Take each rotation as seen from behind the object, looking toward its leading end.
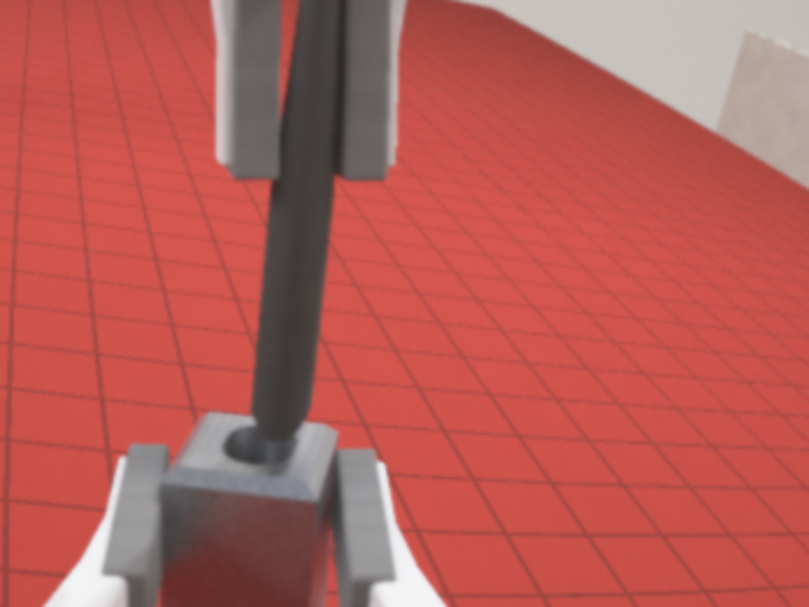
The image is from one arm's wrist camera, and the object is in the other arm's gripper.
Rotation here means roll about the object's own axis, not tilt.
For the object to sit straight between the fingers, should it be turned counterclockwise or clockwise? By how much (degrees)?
18° counterclockwise
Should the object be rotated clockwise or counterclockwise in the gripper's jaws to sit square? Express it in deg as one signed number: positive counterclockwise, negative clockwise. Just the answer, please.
+18
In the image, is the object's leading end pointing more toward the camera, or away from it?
Away
